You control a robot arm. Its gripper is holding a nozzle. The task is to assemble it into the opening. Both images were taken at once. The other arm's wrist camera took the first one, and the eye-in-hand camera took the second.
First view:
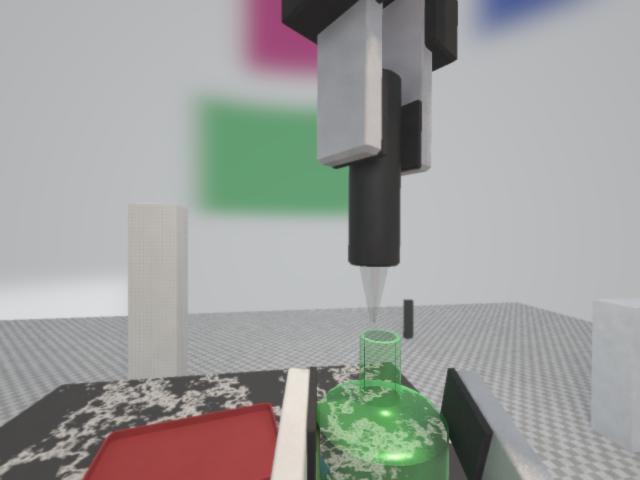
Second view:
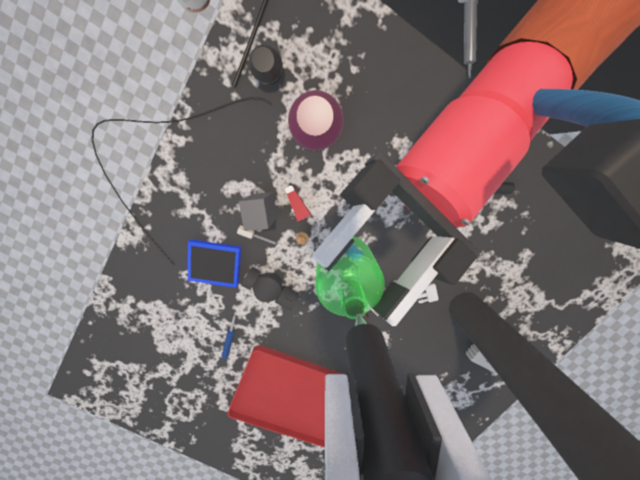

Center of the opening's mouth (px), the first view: (380, 335)
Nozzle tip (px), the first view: (373, 321)
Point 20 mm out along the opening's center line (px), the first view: (380, 278)
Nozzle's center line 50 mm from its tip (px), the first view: (374, 177)
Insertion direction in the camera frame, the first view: [-0.01, 1.00, 0.01]
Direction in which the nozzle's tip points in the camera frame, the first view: [-0.01, 1.00, 0.01]
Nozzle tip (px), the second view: (358, 315)
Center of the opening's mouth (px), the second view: (354, 307)
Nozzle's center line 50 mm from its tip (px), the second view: (376, 392)
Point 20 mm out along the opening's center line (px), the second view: (359, 329)
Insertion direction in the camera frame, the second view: [0.01, -0.28, 0.96]
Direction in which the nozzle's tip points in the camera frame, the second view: [0.01, -0.28, 0.96]
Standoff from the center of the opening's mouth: 4.8 mm
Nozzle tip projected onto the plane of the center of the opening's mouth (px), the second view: (357, 310)
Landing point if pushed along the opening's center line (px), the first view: (373, 335)

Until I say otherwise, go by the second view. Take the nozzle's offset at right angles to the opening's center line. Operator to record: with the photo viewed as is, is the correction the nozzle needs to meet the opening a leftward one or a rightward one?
Leftward

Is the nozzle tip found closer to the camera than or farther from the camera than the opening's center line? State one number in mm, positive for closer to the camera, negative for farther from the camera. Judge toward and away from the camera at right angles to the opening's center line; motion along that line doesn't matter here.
-2.1

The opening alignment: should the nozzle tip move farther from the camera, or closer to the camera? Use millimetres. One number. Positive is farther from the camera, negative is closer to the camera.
-2.1
